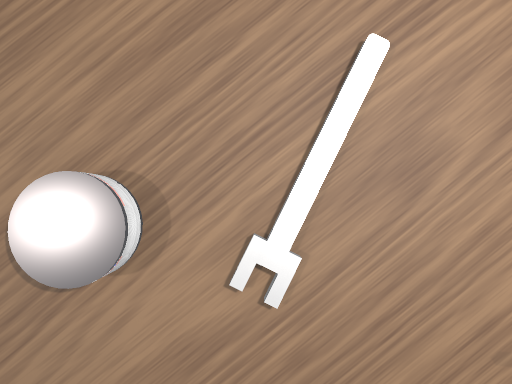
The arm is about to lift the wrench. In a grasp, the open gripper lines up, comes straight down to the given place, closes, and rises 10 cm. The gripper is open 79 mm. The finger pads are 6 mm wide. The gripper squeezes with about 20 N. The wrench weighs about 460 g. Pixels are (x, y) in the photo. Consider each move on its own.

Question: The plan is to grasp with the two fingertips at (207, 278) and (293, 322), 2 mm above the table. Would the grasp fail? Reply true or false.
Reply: true

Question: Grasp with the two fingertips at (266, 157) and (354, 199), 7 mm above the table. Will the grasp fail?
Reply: No.

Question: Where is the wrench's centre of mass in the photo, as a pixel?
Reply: (310, 178)

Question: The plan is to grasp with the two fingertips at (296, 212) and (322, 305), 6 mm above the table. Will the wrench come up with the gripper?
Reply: No.

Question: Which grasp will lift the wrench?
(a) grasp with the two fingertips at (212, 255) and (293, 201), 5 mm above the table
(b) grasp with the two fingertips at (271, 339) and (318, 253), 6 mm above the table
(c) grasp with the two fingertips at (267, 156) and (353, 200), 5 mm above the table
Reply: (c)

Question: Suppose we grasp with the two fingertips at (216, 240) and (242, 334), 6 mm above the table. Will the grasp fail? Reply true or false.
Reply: true

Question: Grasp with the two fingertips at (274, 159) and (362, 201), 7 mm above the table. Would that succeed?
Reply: Yes.

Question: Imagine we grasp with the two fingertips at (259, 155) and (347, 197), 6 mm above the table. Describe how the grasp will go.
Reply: It's held firmly, and lifts cleanly.

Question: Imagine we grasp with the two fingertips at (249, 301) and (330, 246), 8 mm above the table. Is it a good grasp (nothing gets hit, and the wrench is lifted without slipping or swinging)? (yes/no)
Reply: no

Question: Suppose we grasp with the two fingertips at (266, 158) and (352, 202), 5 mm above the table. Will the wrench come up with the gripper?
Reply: Yes.

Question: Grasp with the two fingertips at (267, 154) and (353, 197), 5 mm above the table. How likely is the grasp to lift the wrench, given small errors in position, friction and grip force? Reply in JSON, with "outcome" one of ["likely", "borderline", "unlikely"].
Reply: {"outcome": "likely"}
